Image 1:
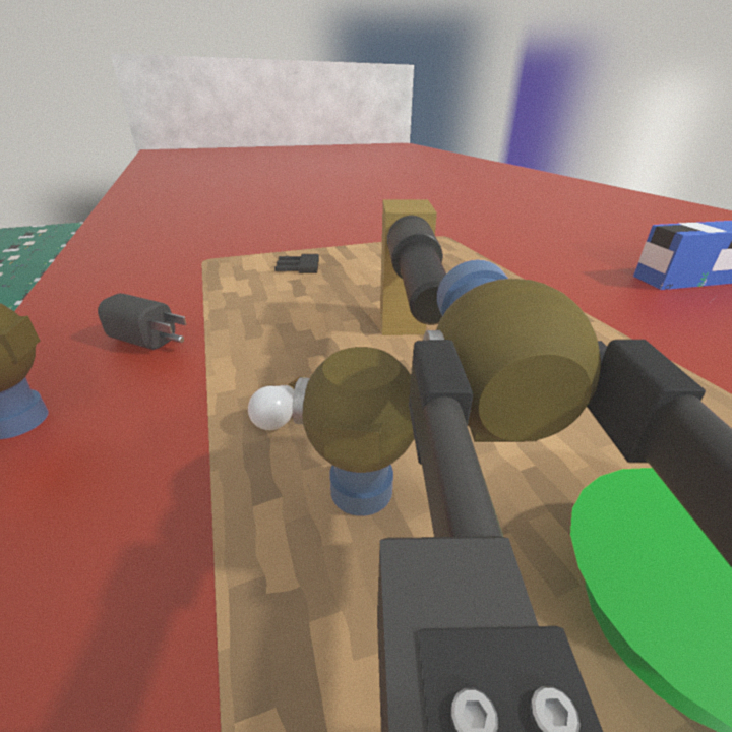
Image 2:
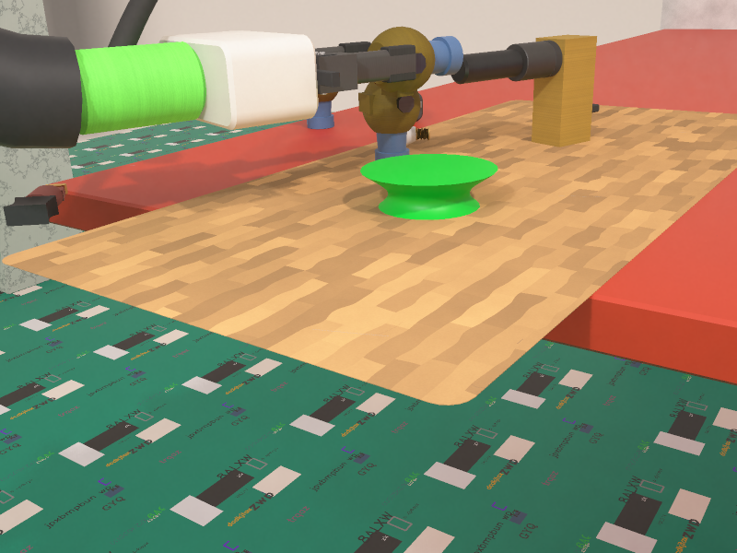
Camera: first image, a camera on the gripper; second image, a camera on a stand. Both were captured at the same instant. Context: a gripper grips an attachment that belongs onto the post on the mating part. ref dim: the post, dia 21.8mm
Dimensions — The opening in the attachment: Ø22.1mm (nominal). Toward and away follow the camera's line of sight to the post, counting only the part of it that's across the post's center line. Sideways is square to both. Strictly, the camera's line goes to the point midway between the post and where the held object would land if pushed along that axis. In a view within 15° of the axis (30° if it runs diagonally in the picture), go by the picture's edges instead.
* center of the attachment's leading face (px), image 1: [472, 294]
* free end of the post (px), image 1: [434, 305]
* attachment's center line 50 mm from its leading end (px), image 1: [512, 364]
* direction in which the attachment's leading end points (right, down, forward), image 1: [-0.02, -0.54, 0.84]
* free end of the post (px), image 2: [457, 69]
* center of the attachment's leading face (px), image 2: [450, 55]
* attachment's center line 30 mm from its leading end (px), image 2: [419, 58]
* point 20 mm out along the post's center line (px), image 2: [437, 72]
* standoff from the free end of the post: 16.5 mm
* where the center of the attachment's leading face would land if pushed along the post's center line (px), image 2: [467, 53]
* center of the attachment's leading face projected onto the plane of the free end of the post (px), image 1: [463, 278]

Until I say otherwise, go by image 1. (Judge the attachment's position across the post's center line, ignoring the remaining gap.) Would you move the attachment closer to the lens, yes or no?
No

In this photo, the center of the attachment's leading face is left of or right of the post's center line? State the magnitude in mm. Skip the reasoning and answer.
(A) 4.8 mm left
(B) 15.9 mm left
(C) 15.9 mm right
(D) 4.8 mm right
C
